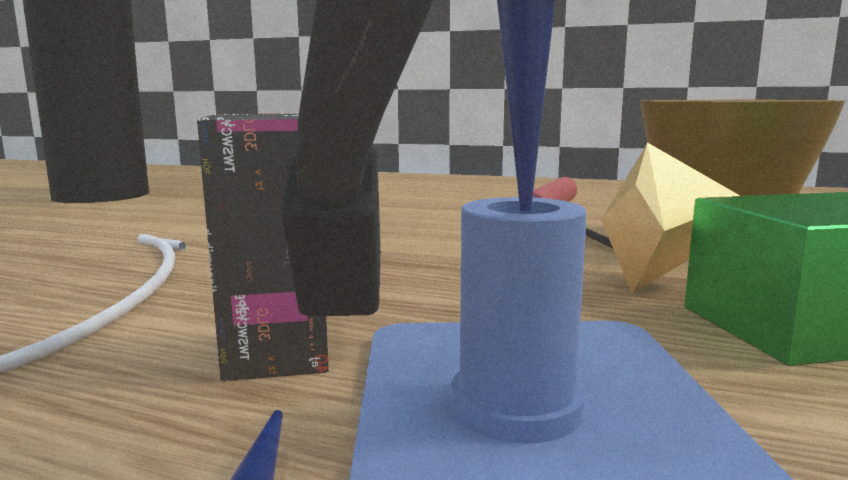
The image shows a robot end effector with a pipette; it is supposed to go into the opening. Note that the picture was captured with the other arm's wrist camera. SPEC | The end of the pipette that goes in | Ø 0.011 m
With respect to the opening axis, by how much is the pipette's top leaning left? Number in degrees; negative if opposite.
2
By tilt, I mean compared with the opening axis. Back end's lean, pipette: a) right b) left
b
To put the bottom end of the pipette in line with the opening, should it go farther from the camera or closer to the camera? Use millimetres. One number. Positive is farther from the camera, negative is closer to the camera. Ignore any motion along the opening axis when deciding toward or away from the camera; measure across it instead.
9
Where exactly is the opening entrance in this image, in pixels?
(523, 207)
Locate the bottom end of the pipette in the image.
(525, 210)
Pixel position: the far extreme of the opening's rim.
(523, 200)
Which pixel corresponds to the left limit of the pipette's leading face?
(520, 210)
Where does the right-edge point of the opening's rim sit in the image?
(560, 207)
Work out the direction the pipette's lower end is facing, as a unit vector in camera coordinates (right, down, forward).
[0.04, 0.97, 0.25]
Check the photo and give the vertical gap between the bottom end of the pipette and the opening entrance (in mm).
1 mm
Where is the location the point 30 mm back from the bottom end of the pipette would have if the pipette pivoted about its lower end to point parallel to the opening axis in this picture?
(530, 54)
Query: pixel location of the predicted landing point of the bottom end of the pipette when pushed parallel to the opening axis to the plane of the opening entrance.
(525, 215)
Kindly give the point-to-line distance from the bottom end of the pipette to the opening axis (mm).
9 mm
